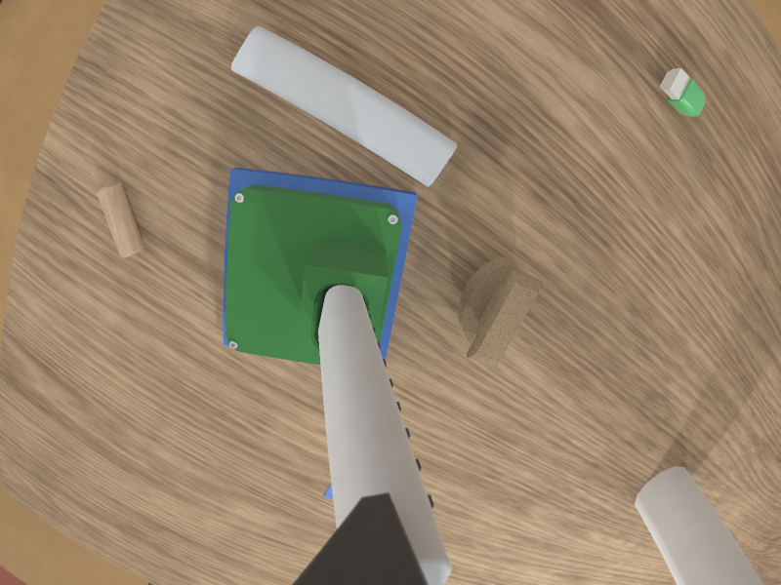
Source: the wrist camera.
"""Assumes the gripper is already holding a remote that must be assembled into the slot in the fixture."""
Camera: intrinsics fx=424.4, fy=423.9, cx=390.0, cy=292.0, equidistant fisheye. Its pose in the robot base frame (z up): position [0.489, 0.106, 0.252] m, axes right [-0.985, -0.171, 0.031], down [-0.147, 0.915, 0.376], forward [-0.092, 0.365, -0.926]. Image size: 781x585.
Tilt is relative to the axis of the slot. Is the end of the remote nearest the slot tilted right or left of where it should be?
left
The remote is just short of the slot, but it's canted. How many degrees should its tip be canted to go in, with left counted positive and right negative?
-8.7°
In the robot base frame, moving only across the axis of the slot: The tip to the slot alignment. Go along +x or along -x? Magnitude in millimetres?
0.2 mm +x
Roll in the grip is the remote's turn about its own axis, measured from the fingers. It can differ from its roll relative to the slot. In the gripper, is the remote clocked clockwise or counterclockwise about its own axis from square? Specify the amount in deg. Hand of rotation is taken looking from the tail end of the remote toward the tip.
27.8° clockwise
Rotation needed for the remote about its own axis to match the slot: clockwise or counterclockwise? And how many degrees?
4.3° counterclockwise
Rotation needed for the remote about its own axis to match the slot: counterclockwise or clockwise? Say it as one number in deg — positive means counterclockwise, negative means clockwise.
4.3
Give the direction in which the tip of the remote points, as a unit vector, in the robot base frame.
[0.15, 0.01, -0.99]
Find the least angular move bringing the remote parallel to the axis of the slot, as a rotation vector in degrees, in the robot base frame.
[-1, 9, 0]
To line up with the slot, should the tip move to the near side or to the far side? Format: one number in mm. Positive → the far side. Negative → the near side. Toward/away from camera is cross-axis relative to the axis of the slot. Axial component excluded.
5.7
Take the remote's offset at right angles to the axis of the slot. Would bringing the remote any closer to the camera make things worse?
Yes
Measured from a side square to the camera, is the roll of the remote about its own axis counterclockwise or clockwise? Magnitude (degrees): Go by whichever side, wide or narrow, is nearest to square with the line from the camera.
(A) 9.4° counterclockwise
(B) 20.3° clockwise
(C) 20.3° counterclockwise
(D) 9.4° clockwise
B
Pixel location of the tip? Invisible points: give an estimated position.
(340, 315)
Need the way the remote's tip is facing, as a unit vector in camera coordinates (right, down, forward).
[-0.18, -0.38, 0.91]
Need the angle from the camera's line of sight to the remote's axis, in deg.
26.1
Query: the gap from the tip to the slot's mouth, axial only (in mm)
5.8
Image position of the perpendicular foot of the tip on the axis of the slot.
(338, 327)
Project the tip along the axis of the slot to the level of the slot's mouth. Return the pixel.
(341, 310)
